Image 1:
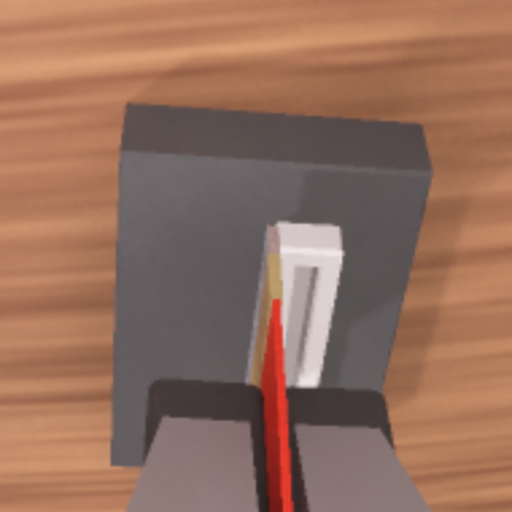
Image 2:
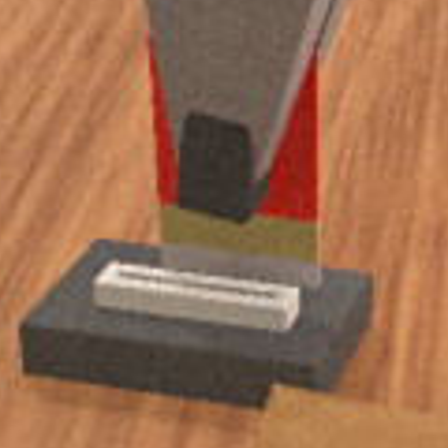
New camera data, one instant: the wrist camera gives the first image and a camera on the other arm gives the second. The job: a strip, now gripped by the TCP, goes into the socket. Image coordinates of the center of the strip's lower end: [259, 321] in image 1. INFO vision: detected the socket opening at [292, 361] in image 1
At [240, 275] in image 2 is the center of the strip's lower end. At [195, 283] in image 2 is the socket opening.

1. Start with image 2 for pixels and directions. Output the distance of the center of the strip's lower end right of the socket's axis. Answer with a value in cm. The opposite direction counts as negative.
+0.65
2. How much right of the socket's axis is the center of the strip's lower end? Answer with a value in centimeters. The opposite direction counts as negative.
+0.65
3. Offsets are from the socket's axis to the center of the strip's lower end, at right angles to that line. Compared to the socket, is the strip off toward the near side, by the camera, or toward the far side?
Toward the far side, 1.7 mm.
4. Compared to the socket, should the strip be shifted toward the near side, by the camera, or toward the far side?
Toward the near side, 1.7 mm.
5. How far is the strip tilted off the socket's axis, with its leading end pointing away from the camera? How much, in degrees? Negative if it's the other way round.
0
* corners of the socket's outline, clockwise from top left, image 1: [296, 267], [318, 269], [288, 442], [268, 441]
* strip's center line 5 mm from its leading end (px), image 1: [260, 357]
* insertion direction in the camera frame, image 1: [0.01, -0.56, 0.83]
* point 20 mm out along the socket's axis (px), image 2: [189, 152]
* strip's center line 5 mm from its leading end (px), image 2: [239, 244]
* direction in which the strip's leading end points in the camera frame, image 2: [0.01, 0.82, 0.57]
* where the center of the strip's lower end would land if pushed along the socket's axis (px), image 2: [240, 276]
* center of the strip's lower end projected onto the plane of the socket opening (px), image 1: [259, 320]
